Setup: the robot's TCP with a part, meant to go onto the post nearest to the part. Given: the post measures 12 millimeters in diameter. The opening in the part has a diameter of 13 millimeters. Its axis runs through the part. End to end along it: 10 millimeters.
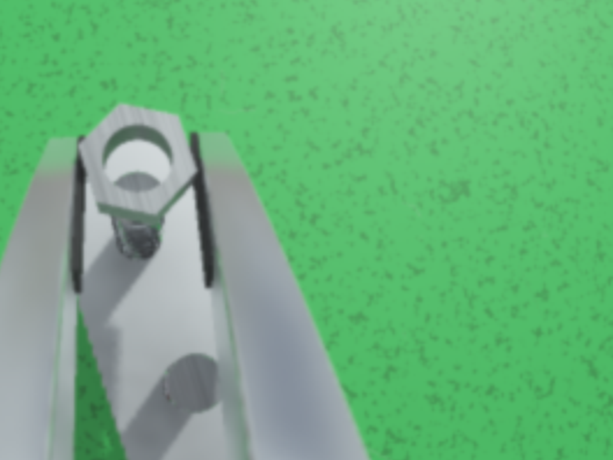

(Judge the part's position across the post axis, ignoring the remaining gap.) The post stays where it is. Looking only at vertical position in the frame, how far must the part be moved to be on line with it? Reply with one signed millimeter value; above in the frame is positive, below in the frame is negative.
-4.2 mm

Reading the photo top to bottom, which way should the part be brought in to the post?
Toward the bottom
